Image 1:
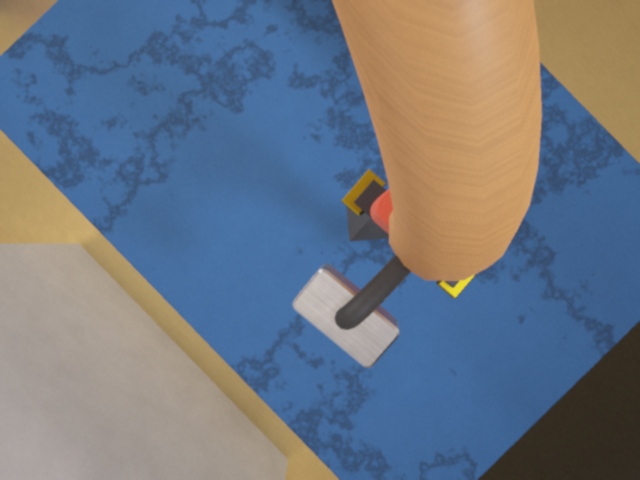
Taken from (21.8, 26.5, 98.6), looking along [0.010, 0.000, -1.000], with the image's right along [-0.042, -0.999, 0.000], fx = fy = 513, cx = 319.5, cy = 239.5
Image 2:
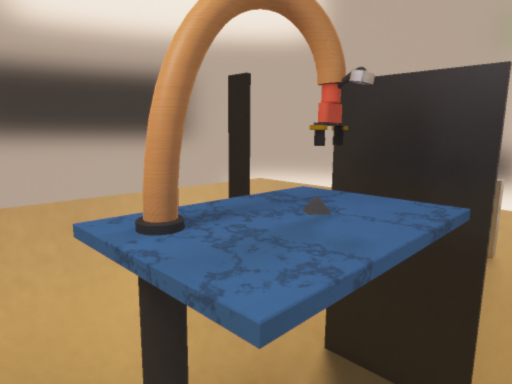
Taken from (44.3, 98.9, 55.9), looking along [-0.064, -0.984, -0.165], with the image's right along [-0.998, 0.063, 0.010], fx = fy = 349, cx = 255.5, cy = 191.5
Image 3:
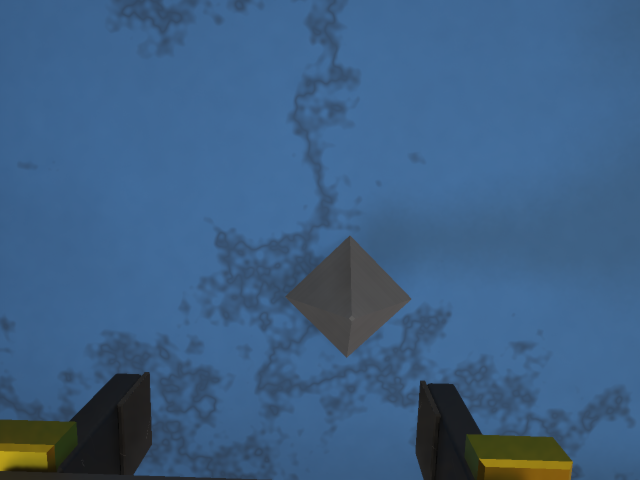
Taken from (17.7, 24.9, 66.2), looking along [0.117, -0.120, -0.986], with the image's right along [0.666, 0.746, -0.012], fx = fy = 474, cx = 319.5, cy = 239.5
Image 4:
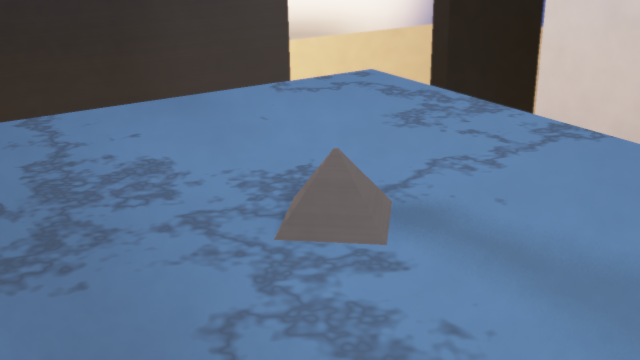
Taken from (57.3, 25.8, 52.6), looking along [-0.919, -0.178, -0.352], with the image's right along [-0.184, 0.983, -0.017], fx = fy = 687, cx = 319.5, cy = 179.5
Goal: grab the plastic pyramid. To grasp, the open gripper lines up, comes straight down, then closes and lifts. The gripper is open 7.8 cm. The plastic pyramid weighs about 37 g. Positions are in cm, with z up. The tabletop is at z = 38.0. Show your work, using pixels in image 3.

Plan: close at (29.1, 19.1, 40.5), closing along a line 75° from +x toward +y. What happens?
Open fingertips: (320, 403) and (443, 347)
Their height above the table: 2.5 cm
Way in: clear.
Between the pads: nothing. They close 1.9 cm to the side of it.
Answer: The fingers miss it, and close on air.
